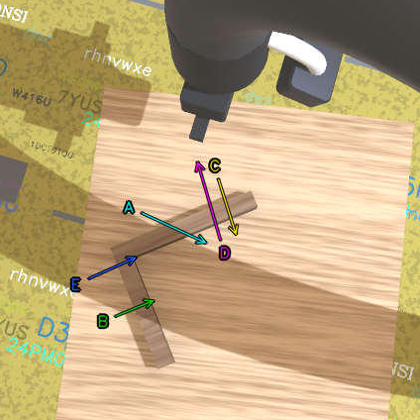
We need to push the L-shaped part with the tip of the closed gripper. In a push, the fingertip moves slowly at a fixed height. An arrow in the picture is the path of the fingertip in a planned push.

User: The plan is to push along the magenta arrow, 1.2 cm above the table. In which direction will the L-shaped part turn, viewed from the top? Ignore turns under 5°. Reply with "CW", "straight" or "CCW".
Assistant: CCW
